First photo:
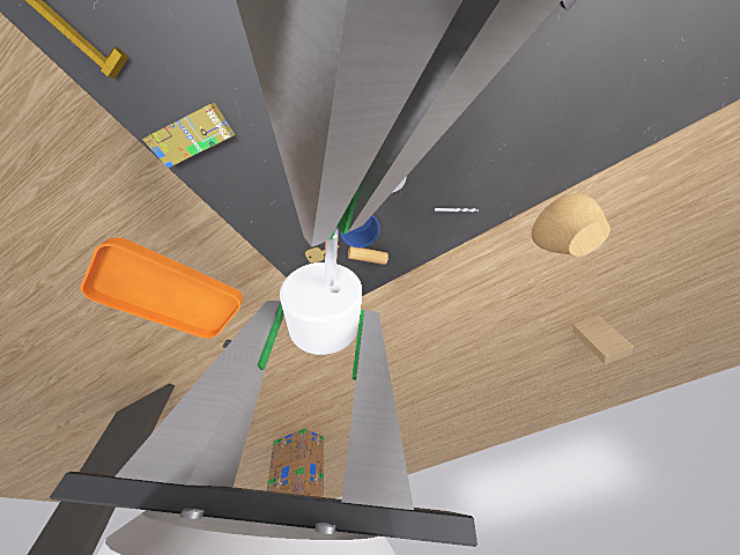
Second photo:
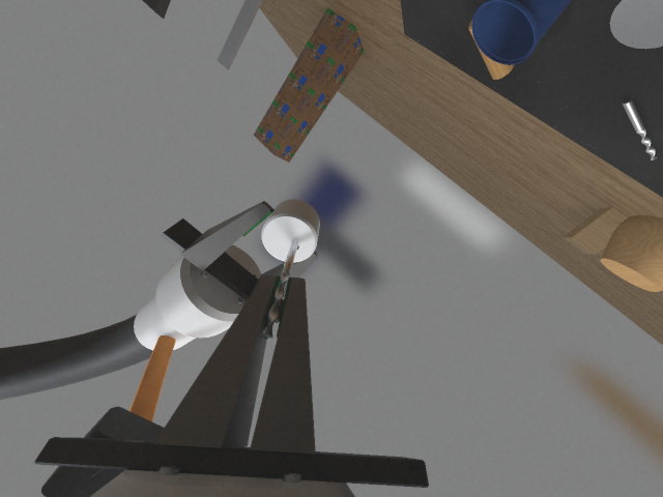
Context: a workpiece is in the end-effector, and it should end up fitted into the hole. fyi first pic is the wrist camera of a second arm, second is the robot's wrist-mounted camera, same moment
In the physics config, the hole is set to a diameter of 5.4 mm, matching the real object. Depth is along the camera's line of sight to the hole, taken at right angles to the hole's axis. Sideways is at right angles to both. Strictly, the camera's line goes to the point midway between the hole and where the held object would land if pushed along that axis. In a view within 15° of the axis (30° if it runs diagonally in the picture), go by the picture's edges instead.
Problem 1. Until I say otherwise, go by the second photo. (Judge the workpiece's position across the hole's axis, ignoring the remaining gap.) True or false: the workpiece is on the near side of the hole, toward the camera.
True
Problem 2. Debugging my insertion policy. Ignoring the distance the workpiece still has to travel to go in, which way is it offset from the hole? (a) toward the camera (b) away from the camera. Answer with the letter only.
a
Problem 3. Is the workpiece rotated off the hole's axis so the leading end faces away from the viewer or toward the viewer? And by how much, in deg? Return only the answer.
7° toward
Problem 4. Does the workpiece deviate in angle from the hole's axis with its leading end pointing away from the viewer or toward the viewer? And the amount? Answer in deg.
7° toward
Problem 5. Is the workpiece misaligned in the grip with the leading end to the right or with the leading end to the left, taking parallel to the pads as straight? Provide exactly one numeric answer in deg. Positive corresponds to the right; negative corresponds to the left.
1
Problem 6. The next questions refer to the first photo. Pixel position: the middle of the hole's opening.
[334, 288]
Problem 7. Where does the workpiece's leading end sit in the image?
[329, 282]
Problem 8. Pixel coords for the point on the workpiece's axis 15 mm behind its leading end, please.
[330, 260]
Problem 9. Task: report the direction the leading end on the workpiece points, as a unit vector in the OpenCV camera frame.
[-0.15, 0.64, 0.76]
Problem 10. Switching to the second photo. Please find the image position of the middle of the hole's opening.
[295, 246]
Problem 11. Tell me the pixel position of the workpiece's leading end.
[294, 242]
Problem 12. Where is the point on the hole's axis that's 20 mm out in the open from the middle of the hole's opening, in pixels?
[289, 264]
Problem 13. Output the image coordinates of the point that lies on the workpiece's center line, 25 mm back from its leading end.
[287, 269]
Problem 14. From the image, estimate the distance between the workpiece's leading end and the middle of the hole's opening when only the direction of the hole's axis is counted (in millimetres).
0.7
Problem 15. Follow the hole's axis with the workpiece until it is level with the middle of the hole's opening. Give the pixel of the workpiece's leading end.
[295, 241]
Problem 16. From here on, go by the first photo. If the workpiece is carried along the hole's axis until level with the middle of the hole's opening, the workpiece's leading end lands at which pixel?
[330, 283]
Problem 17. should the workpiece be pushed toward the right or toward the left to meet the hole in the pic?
toward the right
